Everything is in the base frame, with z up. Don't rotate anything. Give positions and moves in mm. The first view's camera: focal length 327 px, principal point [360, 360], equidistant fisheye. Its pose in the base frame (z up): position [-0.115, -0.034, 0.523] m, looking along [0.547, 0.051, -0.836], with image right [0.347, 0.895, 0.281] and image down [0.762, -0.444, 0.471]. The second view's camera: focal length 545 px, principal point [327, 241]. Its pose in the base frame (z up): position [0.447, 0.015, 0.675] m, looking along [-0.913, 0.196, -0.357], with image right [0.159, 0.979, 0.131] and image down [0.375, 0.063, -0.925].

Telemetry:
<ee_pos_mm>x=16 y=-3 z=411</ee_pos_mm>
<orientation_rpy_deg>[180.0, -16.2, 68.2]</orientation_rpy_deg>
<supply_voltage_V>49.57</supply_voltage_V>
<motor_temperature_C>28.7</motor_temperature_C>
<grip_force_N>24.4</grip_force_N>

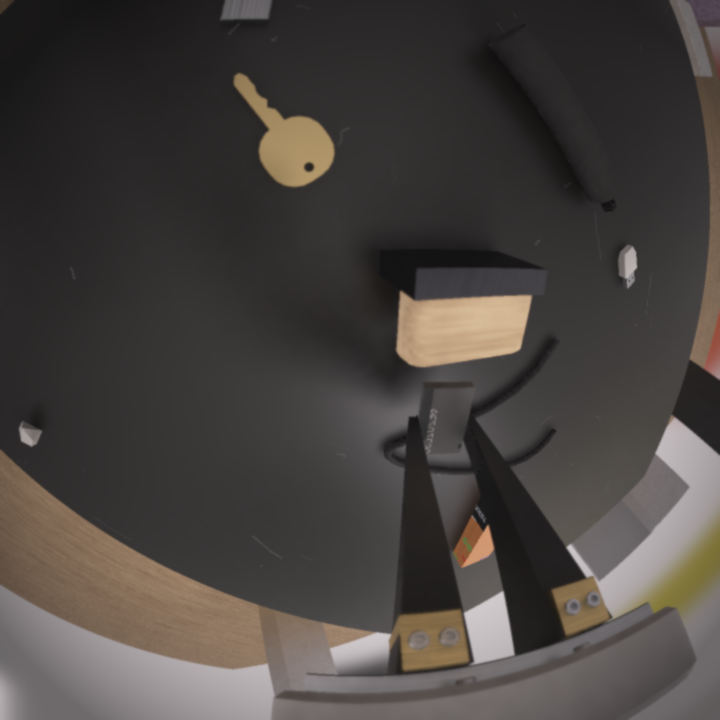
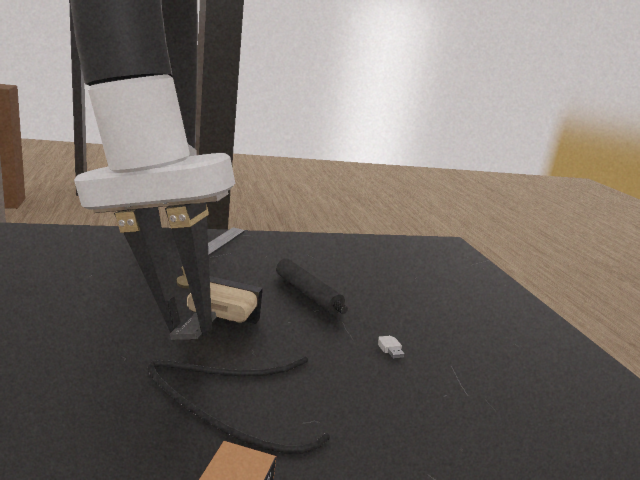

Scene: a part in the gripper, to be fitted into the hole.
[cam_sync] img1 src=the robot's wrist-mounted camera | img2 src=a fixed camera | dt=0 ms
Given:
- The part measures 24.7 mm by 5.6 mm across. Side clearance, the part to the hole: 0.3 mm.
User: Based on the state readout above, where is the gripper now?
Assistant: x=16 y=-3 z=411

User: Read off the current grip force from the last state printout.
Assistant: 24.4 N

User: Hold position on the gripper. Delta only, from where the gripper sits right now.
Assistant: x=0 y=0 z=0
